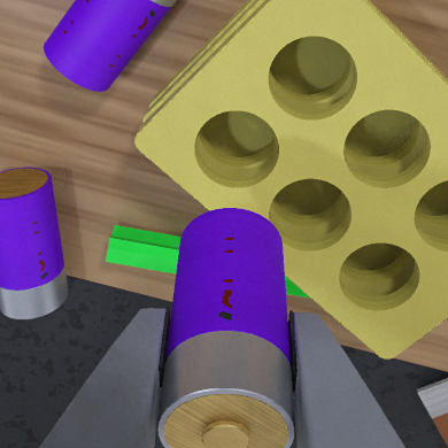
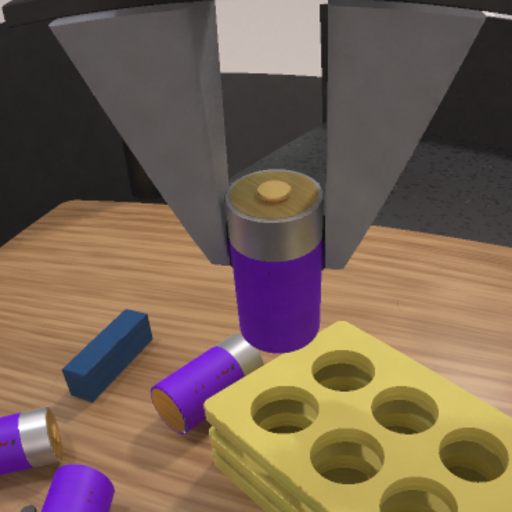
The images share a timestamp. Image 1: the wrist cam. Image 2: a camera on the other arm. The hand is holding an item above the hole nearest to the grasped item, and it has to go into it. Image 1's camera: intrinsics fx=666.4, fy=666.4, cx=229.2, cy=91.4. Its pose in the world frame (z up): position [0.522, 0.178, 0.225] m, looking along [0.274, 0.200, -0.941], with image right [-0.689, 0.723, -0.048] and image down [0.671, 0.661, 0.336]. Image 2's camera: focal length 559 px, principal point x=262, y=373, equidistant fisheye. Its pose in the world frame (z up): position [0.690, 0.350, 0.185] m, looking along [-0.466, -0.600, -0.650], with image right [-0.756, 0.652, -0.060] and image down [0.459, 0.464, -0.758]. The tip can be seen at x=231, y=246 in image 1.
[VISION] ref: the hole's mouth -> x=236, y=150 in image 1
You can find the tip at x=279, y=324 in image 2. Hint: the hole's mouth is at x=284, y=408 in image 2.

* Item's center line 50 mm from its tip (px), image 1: x=226, y=434
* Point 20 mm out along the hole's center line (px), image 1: x=233, y=179
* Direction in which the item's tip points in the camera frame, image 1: [0.02, -0.50, 0.86]
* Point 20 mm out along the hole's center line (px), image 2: x=282, y=368
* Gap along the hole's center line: 44 mm
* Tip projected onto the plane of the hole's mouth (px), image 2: x=284, y=420
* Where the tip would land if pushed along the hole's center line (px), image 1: x=237, y=168
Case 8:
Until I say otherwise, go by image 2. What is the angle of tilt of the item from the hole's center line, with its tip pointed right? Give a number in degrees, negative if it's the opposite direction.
-0.4
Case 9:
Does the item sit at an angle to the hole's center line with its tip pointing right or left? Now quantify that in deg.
Left, 0.4°
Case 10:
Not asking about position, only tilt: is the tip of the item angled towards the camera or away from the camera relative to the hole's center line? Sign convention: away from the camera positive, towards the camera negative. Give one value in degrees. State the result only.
+10.6
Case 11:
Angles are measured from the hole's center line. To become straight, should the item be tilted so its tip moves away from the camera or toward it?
It should be tilted so its tip moves toward the camera.
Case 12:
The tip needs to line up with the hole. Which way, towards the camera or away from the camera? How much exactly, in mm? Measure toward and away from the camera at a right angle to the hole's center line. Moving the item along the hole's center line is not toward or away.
Away, 6 mm
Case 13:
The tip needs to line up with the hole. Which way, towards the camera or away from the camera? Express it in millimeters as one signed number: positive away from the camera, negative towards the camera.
+6
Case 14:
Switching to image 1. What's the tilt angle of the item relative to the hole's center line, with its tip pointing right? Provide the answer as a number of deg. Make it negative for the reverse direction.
-2.3
